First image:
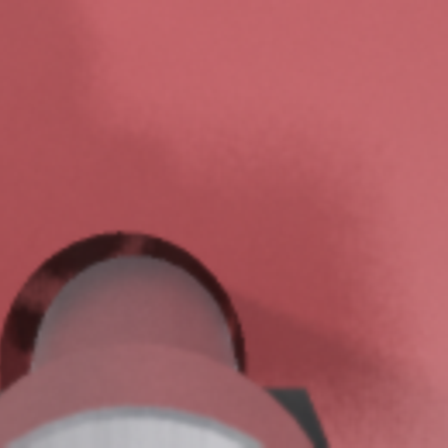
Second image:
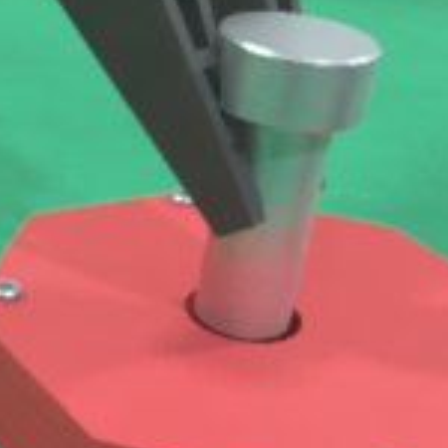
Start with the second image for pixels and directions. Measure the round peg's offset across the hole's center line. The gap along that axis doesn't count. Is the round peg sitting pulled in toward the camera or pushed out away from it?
Pulled in toward the camera, 1.1 mm.
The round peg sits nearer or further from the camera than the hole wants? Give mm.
Nearer, 1.1 mm.
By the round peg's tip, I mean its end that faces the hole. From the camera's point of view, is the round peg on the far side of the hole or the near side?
The near side
